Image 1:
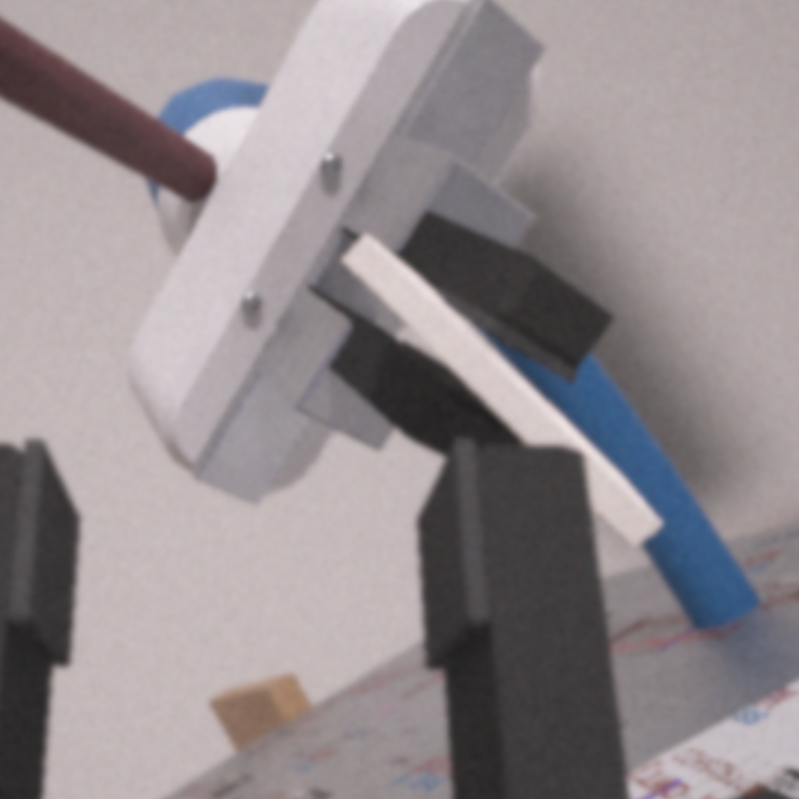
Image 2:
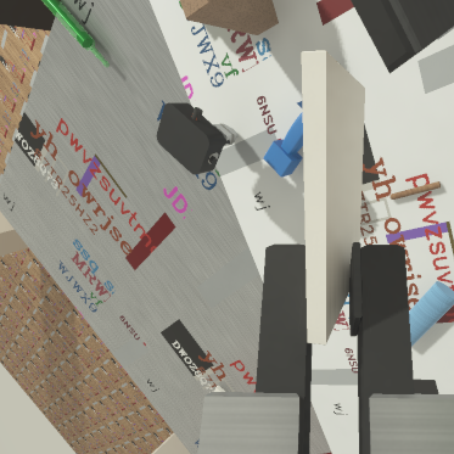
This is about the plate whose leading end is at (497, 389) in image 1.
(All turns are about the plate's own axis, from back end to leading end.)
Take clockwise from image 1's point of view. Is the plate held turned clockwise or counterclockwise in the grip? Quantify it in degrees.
clockwise, 12°
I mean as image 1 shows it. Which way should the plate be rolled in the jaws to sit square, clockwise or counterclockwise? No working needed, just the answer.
counterclockwise
